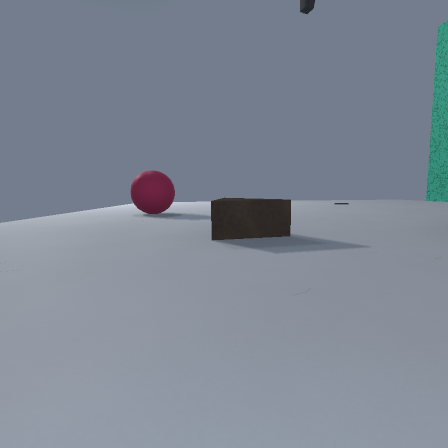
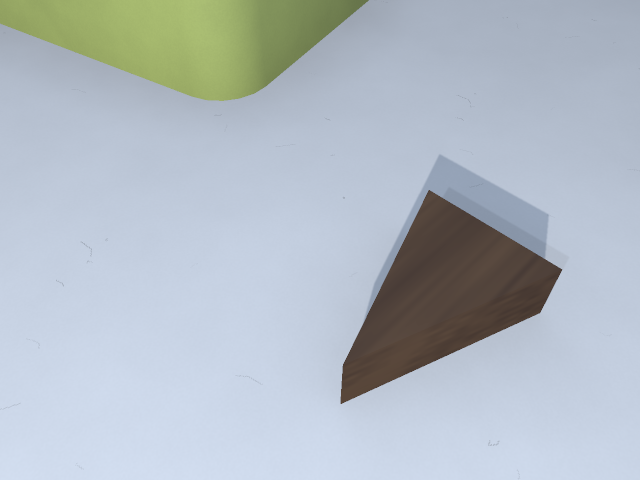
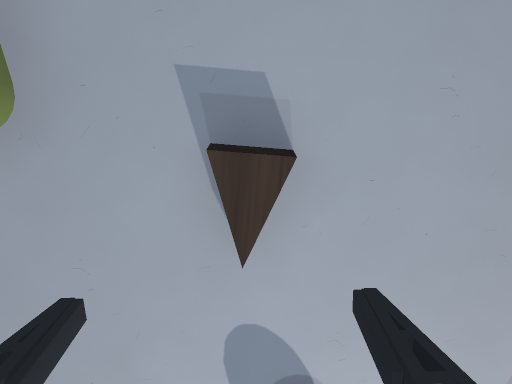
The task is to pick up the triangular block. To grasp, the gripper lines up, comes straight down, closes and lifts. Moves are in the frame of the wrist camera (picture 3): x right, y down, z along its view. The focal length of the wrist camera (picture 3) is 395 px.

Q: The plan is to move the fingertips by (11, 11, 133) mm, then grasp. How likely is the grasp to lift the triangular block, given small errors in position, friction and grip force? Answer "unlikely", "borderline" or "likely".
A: likely

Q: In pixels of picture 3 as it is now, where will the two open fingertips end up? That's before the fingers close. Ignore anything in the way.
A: (201, 259) and (315, 256)

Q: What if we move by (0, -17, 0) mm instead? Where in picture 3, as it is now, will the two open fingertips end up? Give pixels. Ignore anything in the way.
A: (85, 239) and (352, 231)

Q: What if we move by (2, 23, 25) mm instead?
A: (127, 359) and (340, 352)
